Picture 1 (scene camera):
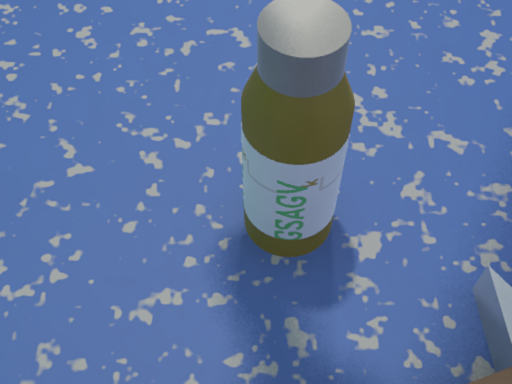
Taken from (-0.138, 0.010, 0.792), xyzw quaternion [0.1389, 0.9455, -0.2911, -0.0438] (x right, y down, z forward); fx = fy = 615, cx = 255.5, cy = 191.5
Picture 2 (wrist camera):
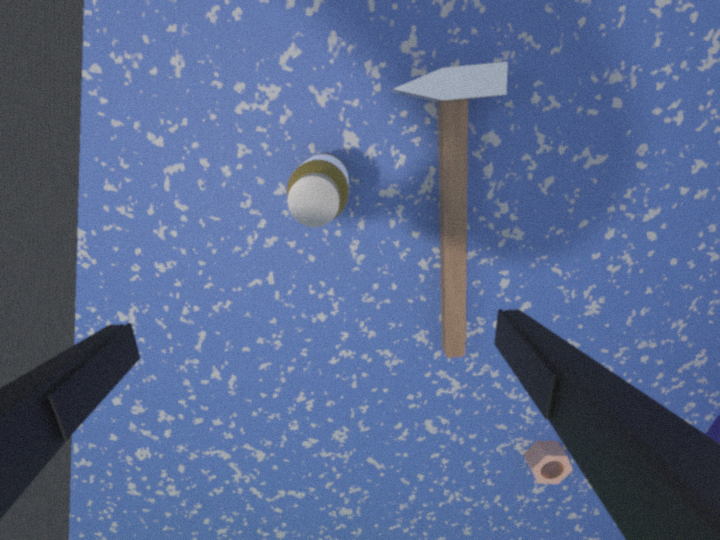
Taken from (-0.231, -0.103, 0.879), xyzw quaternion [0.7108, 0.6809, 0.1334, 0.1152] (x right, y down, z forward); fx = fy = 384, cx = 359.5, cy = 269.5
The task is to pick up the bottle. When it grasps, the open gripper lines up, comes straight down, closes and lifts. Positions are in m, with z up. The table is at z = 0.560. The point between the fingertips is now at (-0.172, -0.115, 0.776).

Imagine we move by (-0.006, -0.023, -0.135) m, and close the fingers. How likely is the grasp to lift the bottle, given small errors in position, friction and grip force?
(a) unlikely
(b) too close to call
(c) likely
a
